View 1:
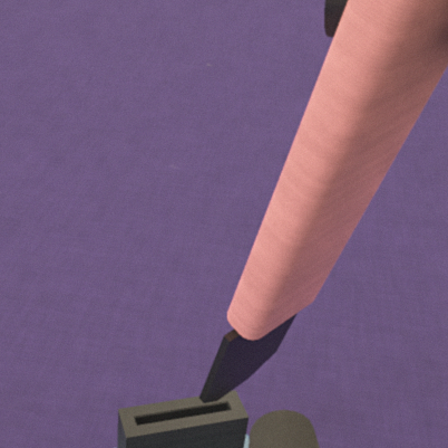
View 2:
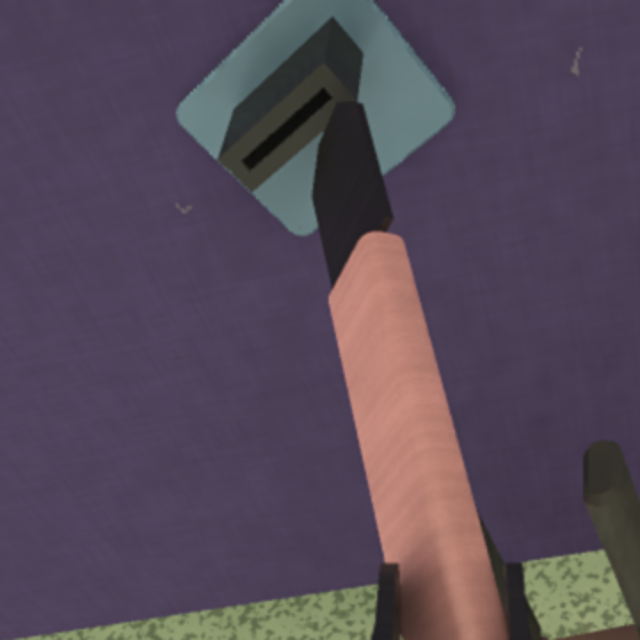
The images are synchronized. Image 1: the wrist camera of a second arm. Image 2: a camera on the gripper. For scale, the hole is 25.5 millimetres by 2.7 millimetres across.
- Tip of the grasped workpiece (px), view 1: (231, 388)
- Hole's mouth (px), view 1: (183, 413)
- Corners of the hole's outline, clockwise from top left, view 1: (134, 416), (227, 401), (230, 409), (137, 424)
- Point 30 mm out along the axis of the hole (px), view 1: (190, 324)
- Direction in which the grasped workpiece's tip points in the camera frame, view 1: [-0.11, 0.55, 0.83]
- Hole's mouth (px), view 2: (285, 131)
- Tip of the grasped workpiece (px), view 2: (329, 124)
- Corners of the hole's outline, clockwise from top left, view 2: (241, 162), (323, 88), (332, 98), (250, 171)
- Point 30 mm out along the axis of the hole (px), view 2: (269, 202)
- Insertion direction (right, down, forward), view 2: [-0.01, -0.75, 0.66]
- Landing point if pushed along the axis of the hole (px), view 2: (332, 105)
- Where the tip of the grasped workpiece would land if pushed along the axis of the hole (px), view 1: (228, 412)

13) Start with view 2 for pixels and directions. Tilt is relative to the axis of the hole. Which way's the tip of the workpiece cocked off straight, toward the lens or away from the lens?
Toward

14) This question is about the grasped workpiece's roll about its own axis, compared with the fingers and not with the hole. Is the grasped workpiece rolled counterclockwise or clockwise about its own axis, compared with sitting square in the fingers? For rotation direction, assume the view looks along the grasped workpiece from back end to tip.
Clockwise

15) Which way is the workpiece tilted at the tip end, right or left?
Left

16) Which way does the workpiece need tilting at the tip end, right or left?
Right

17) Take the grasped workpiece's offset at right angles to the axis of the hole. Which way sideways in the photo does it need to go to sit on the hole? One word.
left

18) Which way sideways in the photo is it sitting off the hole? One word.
right

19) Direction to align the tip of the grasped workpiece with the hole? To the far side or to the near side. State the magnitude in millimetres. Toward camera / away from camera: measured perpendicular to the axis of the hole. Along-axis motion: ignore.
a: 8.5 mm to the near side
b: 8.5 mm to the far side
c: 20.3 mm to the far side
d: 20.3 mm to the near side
b

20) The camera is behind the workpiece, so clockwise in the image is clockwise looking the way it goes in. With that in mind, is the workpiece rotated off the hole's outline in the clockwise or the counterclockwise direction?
It's rotated off in the counterclockwise direction.

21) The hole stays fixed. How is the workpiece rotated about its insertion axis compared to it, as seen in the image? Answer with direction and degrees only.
counterclockwise 25.6 degrees

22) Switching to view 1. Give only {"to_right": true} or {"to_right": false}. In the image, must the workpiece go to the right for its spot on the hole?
{"to_right": false}

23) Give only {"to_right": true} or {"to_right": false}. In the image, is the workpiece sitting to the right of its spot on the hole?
{"to_right": true}
